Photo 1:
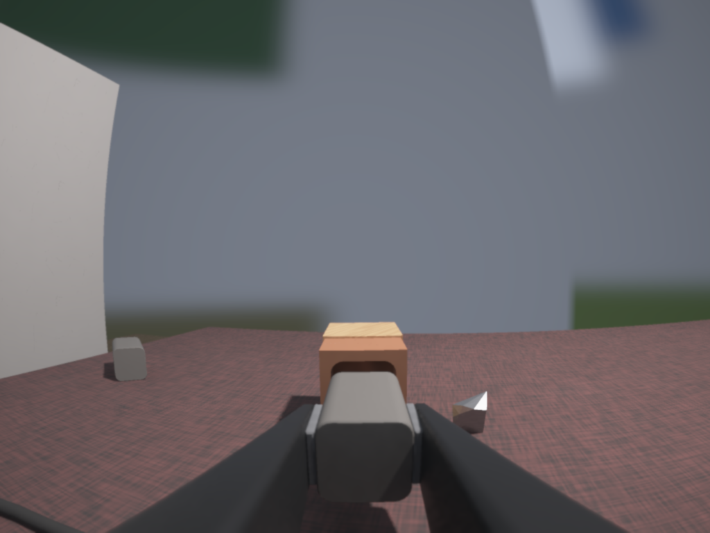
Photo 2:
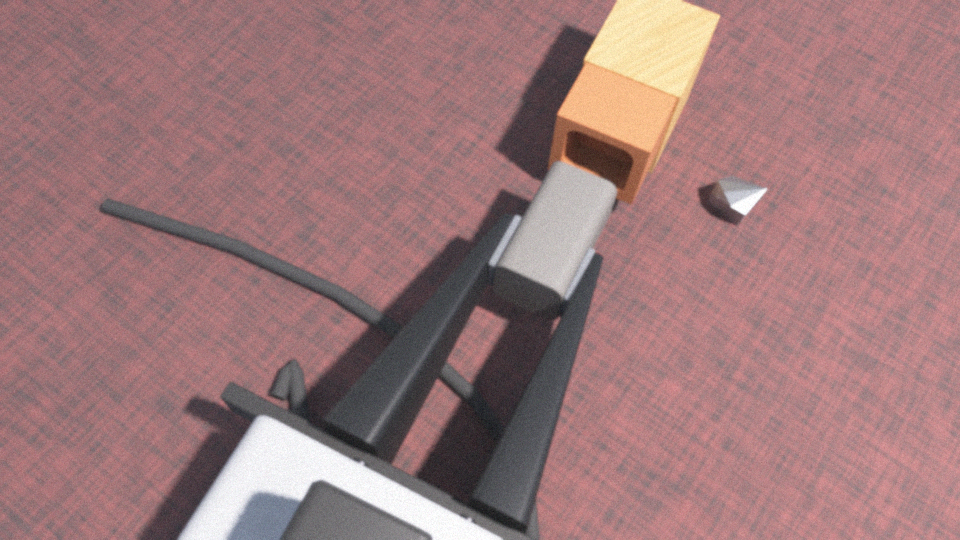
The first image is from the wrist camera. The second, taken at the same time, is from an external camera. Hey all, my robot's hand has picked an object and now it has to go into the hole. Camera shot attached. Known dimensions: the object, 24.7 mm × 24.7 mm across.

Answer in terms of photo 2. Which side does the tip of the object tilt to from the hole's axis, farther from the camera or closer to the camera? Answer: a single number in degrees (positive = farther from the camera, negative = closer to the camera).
0.1

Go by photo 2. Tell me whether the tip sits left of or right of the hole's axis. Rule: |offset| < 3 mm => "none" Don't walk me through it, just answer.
none

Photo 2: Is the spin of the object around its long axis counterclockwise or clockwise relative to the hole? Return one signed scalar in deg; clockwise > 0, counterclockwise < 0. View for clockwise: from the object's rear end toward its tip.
0.0

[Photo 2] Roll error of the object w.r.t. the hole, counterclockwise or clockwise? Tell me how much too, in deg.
0.0 deg
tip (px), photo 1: (364, 404)
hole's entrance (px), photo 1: (363, 392)
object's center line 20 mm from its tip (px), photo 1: (364, 425)
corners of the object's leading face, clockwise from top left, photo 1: (329, 372), (398, 371), (397, 433), (331, 434)
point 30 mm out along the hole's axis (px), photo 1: (364, 421)
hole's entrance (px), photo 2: (596, 161)
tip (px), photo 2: (581, 190)
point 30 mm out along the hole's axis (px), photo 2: (562, 225)
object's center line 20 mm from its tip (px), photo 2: (558, 233)
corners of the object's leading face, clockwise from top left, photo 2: (553, 156), (619, 185), (607, 221), (546, 194)
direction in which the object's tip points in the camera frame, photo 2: [0.45, -0.79, 0.41]
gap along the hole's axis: 14 mm
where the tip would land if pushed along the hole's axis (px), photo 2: (596, 161)
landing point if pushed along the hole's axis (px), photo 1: (363, 392)
